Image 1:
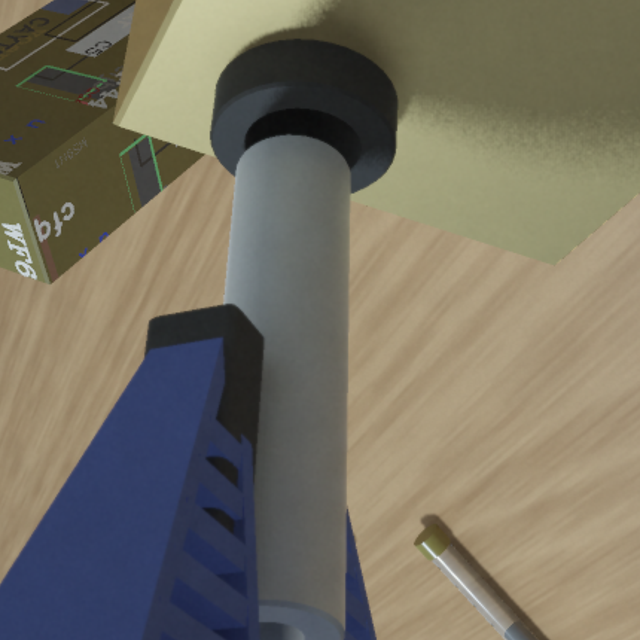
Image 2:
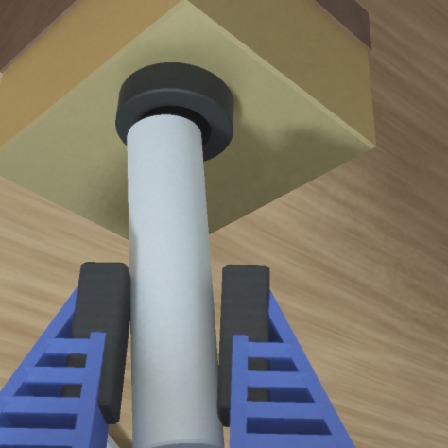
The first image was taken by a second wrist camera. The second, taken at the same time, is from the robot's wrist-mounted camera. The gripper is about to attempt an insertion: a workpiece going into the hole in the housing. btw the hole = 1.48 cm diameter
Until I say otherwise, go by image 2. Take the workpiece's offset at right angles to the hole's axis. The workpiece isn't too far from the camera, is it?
No, it isn't.

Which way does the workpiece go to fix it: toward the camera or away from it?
Away from the camera, 1 mm.

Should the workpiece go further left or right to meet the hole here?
right

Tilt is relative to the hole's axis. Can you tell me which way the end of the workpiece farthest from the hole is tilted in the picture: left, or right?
Right

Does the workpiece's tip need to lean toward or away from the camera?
It needs to lean away from the camera.

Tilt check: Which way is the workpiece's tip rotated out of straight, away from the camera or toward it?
The tip is rotated 4° toward the camera.
